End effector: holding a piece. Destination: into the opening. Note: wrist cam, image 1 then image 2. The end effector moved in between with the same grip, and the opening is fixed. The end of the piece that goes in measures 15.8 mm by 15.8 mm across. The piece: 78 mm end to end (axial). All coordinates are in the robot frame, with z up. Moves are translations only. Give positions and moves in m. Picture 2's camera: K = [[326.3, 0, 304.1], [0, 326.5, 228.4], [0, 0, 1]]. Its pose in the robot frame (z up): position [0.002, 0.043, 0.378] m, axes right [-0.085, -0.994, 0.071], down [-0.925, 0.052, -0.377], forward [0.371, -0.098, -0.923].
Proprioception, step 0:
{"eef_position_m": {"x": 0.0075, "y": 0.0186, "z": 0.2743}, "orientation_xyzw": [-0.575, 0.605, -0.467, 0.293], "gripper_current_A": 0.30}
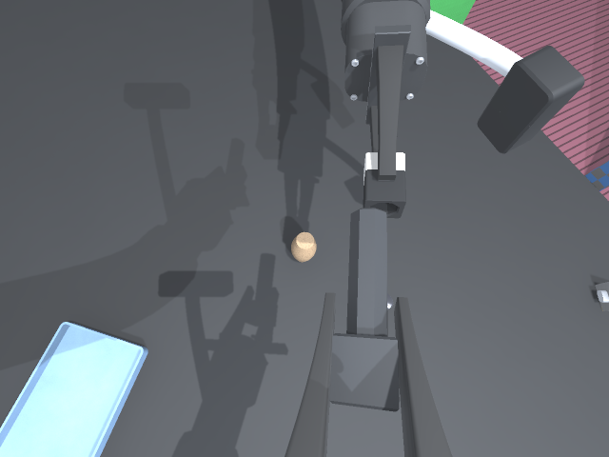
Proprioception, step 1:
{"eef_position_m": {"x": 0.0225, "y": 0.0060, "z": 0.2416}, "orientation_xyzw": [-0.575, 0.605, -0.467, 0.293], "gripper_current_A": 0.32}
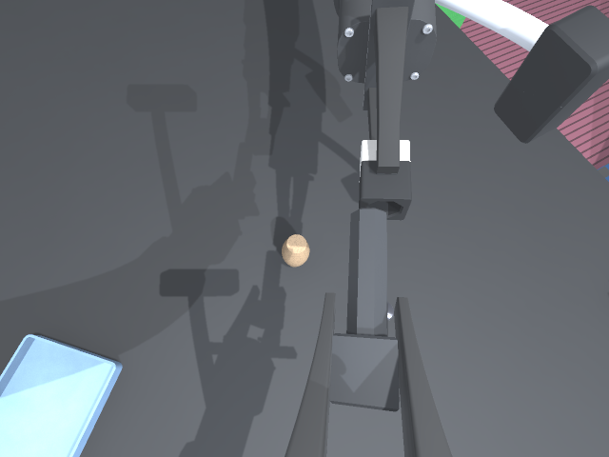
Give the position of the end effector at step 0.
{"x": 0.0075, "y": 0.0186, "z": 0.2743}

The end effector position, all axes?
{"x": 0.0225, "y": 0.0060, "z": 0.2416}
